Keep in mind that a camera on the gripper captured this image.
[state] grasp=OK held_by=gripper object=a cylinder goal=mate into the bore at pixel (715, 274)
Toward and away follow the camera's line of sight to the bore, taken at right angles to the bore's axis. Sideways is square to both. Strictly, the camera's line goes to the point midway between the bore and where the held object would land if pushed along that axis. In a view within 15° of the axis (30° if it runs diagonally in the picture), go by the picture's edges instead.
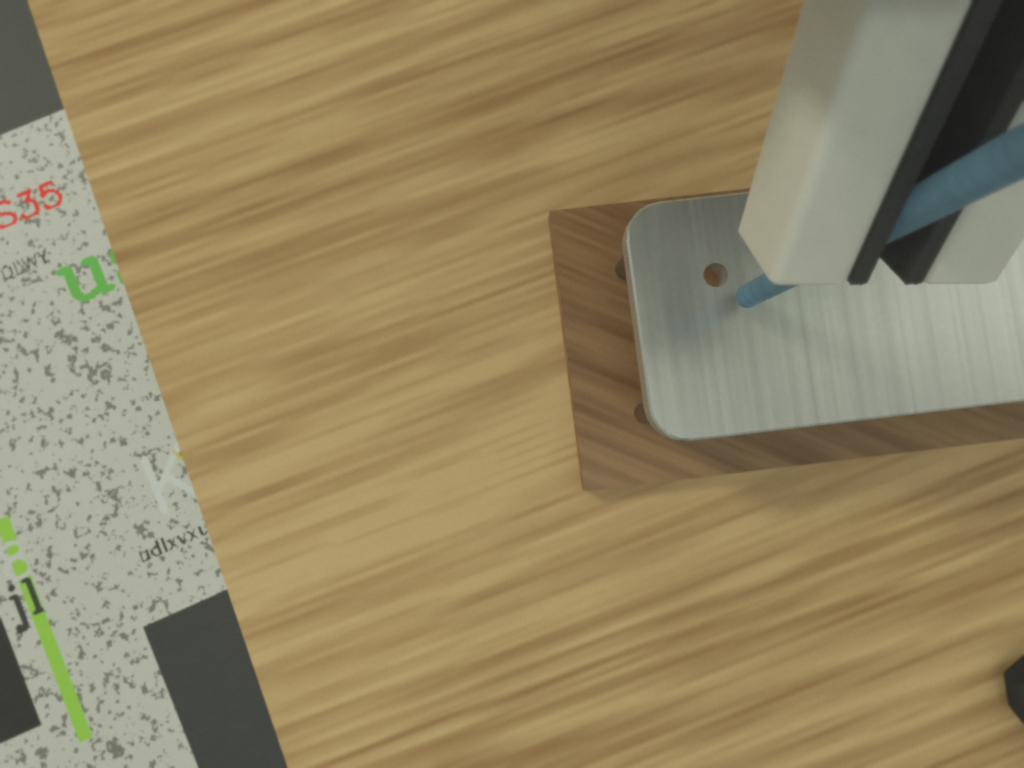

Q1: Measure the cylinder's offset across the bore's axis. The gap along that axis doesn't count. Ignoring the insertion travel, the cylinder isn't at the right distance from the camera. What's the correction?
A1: Bring it closer to the camera.
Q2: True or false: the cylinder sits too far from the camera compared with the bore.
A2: True
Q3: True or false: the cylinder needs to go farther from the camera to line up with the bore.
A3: False
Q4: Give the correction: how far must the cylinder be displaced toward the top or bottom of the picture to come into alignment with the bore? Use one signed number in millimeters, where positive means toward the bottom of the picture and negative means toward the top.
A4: -6.2 mm
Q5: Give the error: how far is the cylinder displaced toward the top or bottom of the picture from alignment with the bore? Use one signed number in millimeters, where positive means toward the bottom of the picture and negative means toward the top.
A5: +6.2 mm
